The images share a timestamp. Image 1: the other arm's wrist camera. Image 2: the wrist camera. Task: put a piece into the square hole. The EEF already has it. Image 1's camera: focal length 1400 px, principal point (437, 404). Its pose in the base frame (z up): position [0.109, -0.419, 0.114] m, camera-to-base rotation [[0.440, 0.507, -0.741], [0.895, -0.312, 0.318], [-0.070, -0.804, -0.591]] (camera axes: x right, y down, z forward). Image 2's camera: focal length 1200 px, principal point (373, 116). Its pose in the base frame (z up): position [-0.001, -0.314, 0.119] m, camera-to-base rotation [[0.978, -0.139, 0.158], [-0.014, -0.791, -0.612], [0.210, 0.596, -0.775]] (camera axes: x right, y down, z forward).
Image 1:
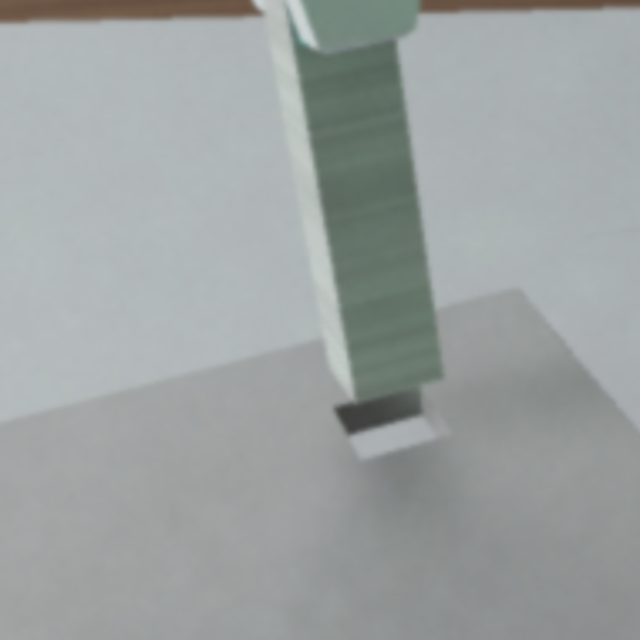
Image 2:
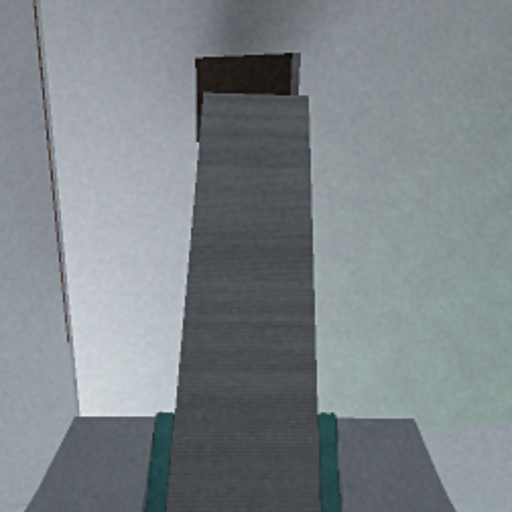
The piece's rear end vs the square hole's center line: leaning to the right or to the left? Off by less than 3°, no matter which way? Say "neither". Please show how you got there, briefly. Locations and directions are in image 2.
Tip at (255, 135)
30 mm back along its center line: (246, 408)
If it were straight, that would be at (314, 403)
The difference has a component of 66.7 px to the left
At about 14.83 px/mm, that's 66.7 / 14.83 = 4.5 mm
Its rear end leans asin(4.5 / 30) = 9° that way, so its tip points to the right
Answer: left
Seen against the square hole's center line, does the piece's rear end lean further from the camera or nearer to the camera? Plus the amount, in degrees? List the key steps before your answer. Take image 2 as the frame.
If it were straight, the piece would be seen about 39° from end-on
It's seen about 38° from end-on
Its rear end leans 39 - 38 = 1° nearer to the camera, so its tip points further from the camera
Answer: 1° nearer
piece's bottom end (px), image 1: (386, 372)
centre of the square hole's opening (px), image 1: (391, 420)
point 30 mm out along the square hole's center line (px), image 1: (359, 144)
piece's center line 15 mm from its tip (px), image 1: (362, 228)
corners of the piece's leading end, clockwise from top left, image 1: (329, 367), (414, 344), (444, 378), (355, 403)
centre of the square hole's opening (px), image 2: (247, 97)
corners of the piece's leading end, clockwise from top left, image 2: (203, 92), (308, 96), (303, 176), (203, 173)
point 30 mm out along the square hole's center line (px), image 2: (301, 341)
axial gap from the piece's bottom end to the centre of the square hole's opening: 5.7 mm
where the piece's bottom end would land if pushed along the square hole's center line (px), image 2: (246, 97)
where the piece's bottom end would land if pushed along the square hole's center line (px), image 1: (391, 419)
